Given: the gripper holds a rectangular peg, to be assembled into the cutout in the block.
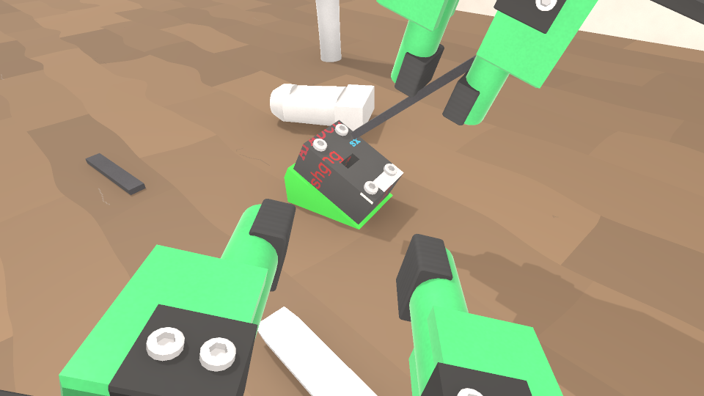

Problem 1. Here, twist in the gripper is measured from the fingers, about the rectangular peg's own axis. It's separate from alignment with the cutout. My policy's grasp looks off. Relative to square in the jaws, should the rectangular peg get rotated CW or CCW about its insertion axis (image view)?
CW
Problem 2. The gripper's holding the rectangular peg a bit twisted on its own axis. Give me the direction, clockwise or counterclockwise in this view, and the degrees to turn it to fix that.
Clockwise, 7°
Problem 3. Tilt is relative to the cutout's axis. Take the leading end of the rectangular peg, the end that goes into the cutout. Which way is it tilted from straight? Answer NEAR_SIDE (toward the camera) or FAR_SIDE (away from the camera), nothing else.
NEAR_SIDE
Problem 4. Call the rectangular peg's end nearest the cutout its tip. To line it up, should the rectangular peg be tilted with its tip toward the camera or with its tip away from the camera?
Tilt it 12° with its tip away from the camera.
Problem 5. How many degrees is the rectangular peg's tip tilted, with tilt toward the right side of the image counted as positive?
-28°
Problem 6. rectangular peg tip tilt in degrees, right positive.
-28
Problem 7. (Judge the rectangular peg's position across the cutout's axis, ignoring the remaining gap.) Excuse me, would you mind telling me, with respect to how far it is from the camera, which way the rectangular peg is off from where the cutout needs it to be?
Too near the camera
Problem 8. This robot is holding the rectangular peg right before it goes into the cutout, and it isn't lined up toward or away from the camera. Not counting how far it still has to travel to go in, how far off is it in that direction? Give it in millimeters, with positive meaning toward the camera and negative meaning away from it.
+6.3 mm
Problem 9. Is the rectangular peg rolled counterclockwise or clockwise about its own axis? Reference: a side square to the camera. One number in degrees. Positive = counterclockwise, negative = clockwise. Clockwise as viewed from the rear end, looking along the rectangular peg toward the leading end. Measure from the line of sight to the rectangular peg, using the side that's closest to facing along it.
2
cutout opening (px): [350, 160]
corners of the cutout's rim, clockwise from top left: [340, 162], [352, 153], [359, 159], [348, 168]
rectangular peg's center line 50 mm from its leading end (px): [461, 69]
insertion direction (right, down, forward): [-0.36, 0.58, 0.73]
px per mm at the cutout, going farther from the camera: 1.4
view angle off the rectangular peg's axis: 65°
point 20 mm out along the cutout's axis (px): [366, 131]
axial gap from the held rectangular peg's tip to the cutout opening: 21.0 mm
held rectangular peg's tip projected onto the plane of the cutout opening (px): [339, 165]
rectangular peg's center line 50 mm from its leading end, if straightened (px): [409, 32]
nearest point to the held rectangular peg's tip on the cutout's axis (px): [367, 129]
